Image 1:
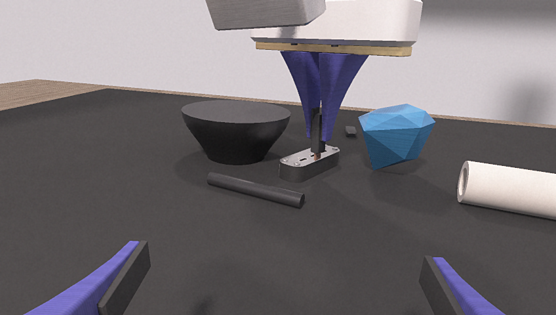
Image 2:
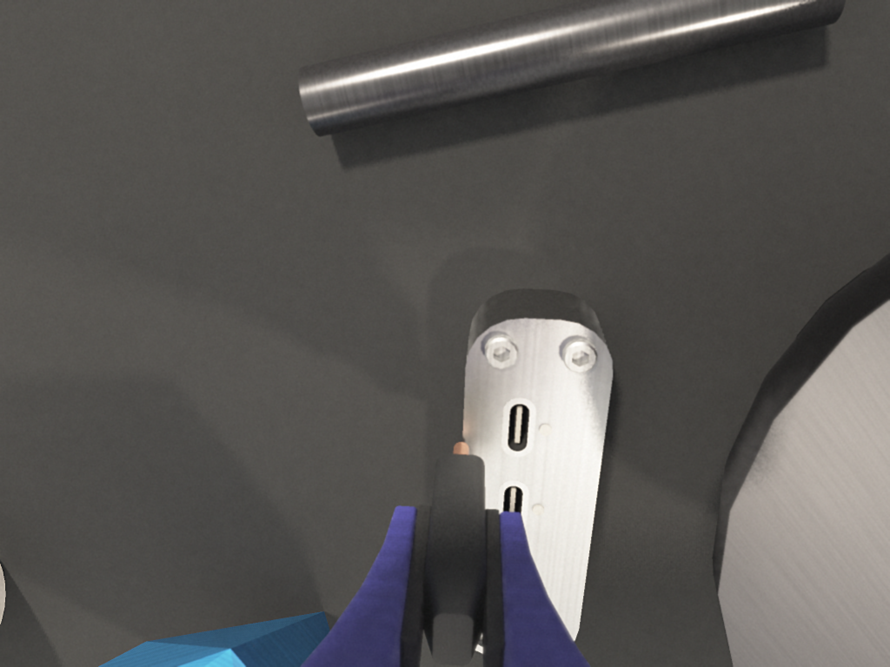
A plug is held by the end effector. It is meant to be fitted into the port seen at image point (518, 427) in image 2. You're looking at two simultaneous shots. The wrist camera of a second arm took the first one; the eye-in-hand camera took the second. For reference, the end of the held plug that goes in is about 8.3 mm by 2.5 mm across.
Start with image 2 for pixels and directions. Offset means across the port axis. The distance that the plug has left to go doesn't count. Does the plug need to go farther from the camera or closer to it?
Closer to the camera, by 6.5 mm.
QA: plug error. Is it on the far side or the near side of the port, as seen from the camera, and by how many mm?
Far side, 6.5 mm
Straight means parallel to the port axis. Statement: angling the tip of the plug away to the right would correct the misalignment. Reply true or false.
true
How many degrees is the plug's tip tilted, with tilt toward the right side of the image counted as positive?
-1.8°
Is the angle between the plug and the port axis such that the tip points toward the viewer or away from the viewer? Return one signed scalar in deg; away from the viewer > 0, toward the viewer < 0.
+1.2
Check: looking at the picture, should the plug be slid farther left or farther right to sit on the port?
Farther right
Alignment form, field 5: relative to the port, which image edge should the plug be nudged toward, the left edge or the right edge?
Right edge
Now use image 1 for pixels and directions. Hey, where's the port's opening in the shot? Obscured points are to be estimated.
(303, 159)
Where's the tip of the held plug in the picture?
(317, 159)
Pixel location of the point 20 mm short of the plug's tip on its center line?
(318, 135)
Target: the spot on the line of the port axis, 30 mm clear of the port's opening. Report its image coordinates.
(306, 124)
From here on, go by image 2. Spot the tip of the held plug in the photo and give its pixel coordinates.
(460, 462)
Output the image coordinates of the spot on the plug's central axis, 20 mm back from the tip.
(457, 541)
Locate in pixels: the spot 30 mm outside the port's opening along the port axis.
(523, 553)
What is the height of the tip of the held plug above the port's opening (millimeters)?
1.2
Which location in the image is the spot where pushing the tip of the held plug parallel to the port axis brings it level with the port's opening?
(460, 459)
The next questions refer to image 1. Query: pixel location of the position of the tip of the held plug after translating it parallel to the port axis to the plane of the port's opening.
(317, 160)
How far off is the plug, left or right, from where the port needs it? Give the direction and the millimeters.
11.3 mm right
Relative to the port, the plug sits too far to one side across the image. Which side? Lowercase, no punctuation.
right
